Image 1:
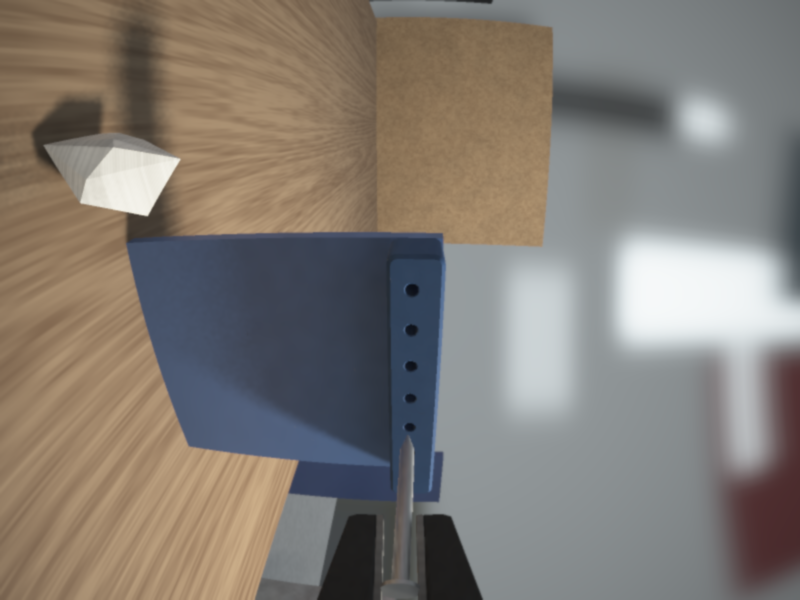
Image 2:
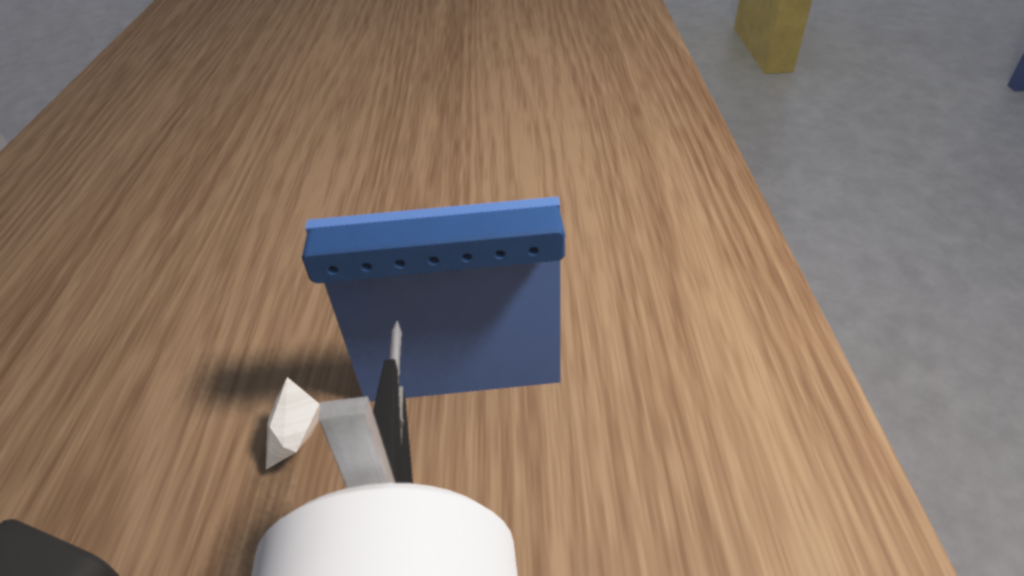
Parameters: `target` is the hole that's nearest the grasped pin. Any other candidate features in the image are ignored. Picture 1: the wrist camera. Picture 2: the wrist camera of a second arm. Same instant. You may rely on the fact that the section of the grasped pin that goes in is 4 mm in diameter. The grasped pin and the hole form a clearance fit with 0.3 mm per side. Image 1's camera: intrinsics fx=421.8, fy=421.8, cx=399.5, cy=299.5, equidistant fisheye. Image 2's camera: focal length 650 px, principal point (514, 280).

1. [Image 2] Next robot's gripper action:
It's lined up and straight, so slide it straight in.
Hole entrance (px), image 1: (410, 366)
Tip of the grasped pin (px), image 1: (407, 435)
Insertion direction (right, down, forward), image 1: [0.04, -0.44, 0.90]
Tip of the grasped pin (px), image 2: (397, 321)
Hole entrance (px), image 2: (400, 263)
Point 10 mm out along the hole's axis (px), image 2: (399, 279)
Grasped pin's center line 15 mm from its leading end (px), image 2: (395, 349)
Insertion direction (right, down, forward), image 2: [-0.09, -0.68, 0.73]
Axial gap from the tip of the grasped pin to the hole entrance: 35.6 mm
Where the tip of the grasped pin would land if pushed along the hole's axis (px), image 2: (400, 264)
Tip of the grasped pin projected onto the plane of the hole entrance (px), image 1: (410, 366)
